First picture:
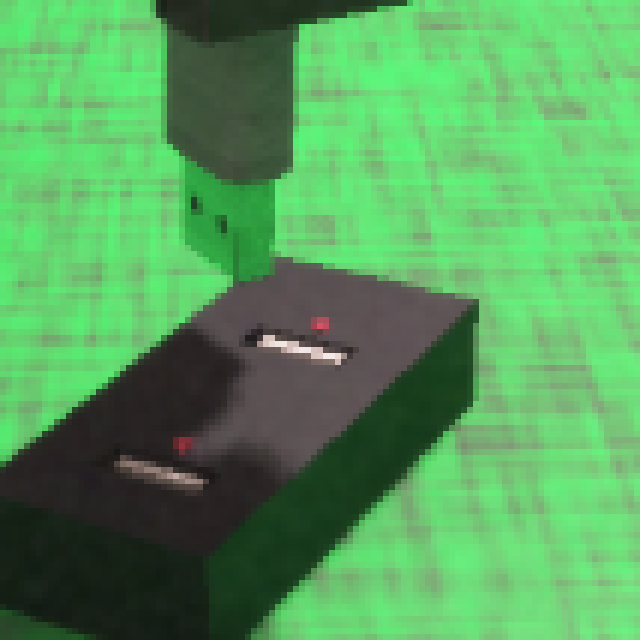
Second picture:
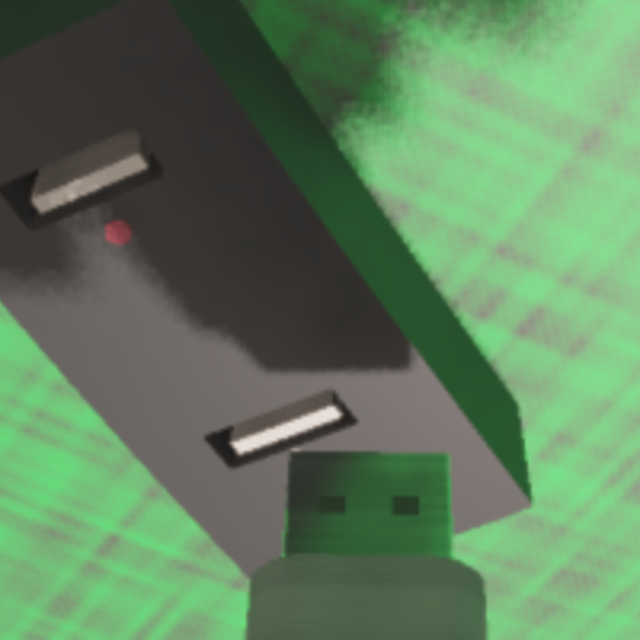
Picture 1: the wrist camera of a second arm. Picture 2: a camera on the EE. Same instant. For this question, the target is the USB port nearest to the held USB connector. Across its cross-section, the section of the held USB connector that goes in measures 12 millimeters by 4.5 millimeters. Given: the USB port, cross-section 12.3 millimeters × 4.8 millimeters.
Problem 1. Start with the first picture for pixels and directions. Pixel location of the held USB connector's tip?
(226, 258)

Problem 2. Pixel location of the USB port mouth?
(298, 346)

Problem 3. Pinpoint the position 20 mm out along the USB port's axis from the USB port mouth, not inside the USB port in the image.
(297, 174)

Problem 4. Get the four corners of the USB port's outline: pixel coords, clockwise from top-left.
(237, 343), (259, 325), (359, 349), (339, 367)

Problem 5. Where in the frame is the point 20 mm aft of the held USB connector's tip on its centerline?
(229, 84)

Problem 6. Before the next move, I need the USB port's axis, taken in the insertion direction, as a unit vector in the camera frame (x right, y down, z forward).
[0.01, 0.89, 0.46]

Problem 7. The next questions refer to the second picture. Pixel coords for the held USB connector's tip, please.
(369, 469)

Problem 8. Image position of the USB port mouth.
(280, 430)

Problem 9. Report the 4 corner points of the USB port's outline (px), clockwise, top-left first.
(201, 436), (332, 387), (360, 423), (231, 470)

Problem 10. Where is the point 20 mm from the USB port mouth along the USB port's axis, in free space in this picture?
(274, 617)

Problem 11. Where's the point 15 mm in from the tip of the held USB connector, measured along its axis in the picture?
(366, 622)

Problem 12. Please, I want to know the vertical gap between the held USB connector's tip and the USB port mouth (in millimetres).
9 mm

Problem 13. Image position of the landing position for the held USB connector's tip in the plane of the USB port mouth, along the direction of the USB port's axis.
(366, 391)

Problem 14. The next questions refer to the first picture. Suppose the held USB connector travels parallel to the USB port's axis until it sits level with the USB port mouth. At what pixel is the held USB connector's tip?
(227, 332)

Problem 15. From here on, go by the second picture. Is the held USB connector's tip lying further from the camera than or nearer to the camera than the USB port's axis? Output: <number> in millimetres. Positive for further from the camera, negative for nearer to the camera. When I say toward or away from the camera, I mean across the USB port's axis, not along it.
-5

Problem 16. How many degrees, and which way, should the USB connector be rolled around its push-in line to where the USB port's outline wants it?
29° counterclockwise.

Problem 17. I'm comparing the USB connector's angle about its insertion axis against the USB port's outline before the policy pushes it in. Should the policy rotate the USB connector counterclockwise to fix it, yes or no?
Yes.

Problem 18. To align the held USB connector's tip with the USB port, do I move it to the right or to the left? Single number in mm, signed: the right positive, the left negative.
-7

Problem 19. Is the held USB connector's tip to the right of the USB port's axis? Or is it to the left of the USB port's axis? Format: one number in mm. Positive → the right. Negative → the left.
+7

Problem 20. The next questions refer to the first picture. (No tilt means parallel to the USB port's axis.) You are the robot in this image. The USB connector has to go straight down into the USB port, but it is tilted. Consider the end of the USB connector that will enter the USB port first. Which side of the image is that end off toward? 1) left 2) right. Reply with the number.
1

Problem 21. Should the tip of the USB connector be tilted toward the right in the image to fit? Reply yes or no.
yes
